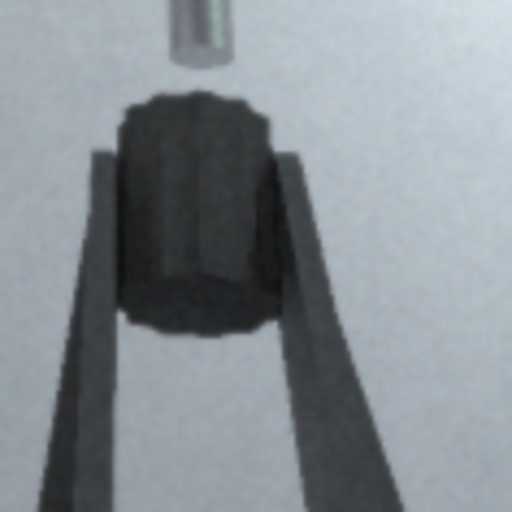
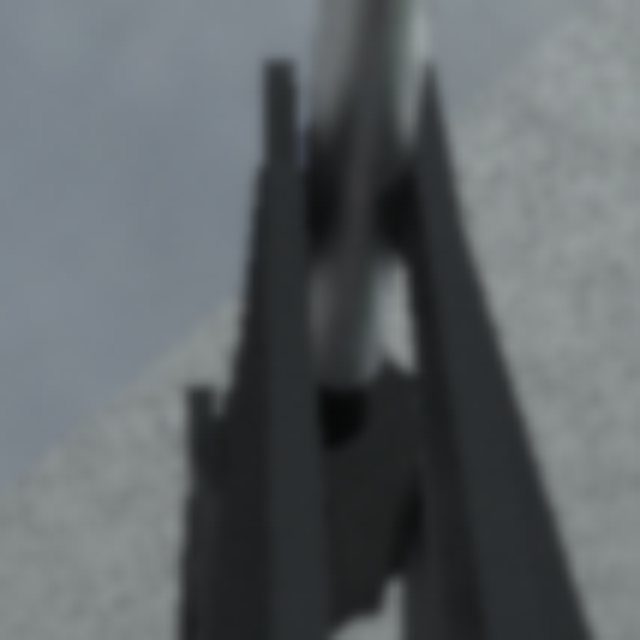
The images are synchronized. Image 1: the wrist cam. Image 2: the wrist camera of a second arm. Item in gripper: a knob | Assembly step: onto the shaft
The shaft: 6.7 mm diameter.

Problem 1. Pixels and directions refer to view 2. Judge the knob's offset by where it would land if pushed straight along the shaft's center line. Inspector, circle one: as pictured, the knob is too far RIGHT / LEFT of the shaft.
Left
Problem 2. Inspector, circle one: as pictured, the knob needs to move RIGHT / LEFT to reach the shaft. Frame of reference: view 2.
Right
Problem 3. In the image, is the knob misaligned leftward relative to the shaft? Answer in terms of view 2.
Yes
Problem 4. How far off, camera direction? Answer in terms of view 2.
1 mm too close to the camera.
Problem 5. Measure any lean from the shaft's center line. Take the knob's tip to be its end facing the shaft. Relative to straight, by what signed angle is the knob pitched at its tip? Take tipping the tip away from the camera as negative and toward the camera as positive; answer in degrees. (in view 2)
-11°
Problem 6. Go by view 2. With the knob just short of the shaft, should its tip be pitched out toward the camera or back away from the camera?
Out toward the camera
